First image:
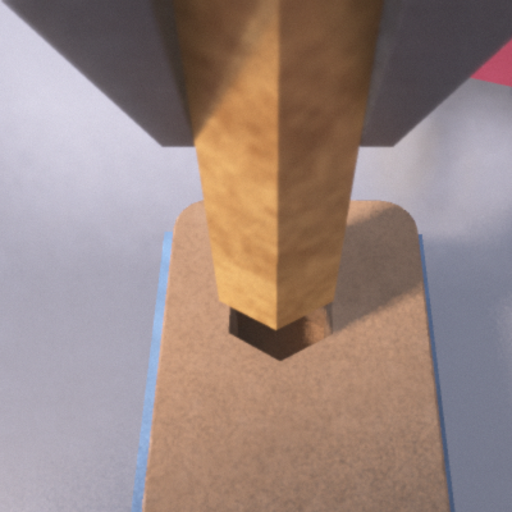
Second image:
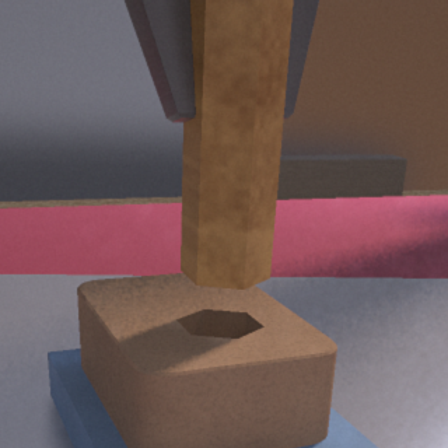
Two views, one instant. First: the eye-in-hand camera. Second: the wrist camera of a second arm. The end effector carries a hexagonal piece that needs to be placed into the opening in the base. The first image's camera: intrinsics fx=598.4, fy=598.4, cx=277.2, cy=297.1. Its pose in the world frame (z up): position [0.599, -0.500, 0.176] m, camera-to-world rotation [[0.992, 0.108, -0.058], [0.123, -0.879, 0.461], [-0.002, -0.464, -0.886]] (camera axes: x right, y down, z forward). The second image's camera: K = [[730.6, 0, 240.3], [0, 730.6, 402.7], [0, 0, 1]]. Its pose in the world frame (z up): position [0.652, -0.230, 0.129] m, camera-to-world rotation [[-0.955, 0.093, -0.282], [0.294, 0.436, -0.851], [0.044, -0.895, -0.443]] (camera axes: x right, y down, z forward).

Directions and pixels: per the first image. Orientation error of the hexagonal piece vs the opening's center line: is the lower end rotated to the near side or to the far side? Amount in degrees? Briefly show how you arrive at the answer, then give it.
If it were straight, the hexagonal piece would be seen about 30° from end-on
It's seen about 33° from end-on
Its rear end leans 33 - 30 = 3° to the far side, so its lower end points to the near side
Answer: near side, 3°
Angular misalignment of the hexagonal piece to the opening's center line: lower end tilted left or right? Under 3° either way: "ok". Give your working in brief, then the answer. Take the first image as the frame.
Lower end at [276, 273]
50 mm back along its center line: [277, 80]
If it were straight, that would be at [275, 94]
The difference has a component of 2.4 px right
At about 7.1 px/mm, that's 2.4 / 7.1 = 0.3 mm
Its rear end leans asin(0.3 / 50) = 0° that way
Answer: ok
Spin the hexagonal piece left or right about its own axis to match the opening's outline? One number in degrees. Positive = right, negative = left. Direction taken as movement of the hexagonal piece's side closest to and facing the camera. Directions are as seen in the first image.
-1
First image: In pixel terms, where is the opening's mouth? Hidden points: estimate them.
[280, 306]
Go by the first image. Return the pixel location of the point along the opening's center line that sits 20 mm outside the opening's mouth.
[281, 263]
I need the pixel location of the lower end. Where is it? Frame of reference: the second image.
[225, 274]
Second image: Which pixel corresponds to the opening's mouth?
[220, 323]
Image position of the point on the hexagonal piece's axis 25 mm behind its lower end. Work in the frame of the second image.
[229, 190]
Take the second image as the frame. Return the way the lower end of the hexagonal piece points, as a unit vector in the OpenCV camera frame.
[-0.06, 0.87, 0.49]
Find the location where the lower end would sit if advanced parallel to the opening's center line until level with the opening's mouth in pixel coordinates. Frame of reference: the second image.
[223, 323]
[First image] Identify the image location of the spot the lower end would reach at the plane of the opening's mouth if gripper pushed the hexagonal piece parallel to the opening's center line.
[276, 306]
